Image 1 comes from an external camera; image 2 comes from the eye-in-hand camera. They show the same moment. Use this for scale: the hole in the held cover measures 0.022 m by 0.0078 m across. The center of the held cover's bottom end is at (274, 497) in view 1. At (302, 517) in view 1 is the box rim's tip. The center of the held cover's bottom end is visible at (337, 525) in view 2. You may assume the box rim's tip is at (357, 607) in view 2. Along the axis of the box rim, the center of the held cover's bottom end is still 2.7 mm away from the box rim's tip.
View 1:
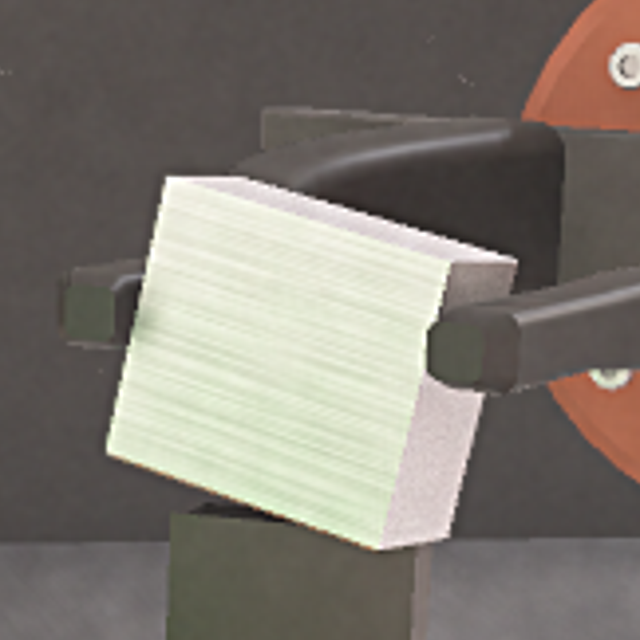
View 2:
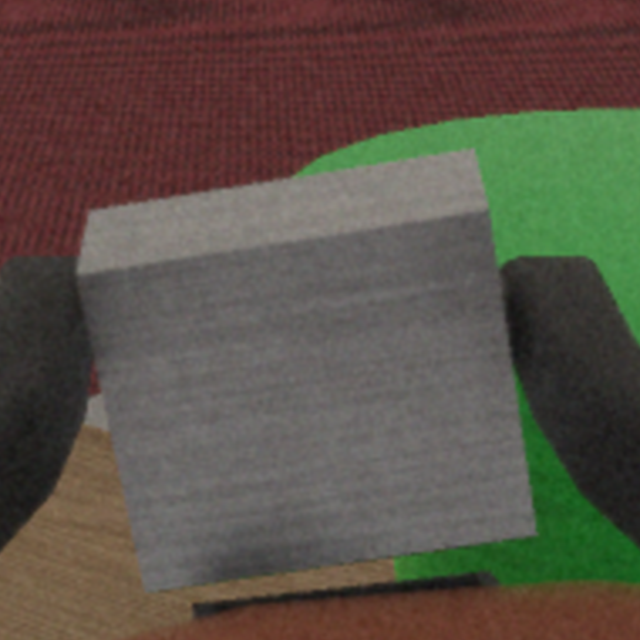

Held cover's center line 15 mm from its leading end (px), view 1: (318, 315)
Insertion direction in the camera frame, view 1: [-0.03, 0.97, 0.23]
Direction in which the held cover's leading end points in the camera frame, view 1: [-0.21, 0.94, 0.27]
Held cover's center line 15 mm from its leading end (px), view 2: (300, 322)
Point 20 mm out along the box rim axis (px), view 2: (365, 315)
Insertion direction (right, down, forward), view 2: [0.00, 0.95, 0.32]
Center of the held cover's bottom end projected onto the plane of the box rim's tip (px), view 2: (336, 562)
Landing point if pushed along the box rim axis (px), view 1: (273, 530)
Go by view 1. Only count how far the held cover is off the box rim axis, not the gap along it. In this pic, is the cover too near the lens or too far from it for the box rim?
Too near
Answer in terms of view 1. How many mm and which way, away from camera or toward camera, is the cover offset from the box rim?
6.4 mm toward the camera.
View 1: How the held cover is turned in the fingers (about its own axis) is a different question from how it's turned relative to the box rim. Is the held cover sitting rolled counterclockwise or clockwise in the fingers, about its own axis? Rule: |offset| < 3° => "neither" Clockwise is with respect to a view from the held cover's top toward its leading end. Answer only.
neither
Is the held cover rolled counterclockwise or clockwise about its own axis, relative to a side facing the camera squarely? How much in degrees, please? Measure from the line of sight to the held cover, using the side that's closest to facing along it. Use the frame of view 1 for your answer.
Clockwise, 28°
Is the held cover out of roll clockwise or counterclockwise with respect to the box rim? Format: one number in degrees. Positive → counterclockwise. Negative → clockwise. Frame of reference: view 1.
-16
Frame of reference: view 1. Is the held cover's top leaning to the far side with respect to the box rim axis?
No
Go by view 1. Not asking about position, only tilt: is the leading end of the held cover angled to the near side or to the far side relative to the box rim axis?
Far side
